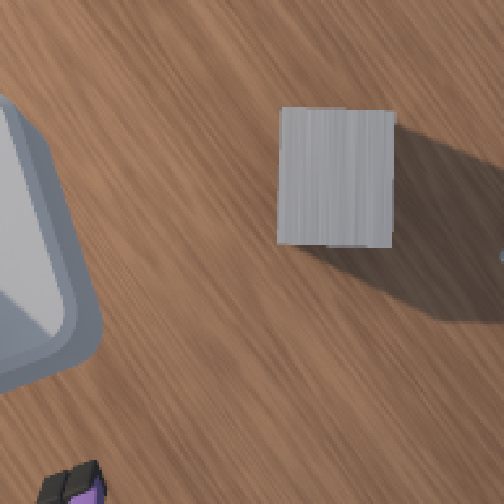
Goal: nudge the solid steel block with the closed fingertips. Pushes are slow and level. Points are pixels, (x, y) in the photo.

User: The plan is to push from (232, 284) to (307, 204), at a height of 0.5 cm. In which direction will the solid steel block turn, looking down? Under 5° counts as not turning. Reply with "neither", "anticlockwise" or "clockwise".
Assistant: neither
